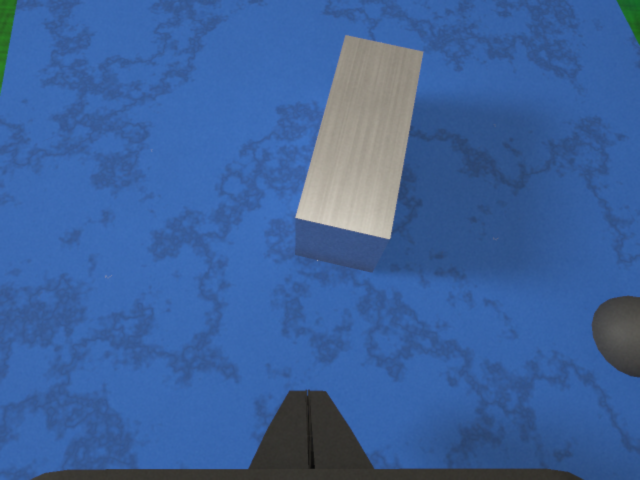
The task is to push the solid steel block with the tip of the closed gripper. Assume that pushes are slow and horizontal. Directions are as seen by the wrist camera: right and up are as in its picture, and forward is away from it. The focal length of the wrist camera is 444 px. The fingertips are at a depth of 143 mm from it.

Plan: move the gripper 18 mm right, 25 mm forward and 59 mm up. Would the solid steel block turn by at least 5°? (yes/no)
no

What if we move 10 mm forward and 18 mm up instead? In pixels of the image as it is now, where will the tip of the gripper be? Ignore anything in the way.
(307, 351)
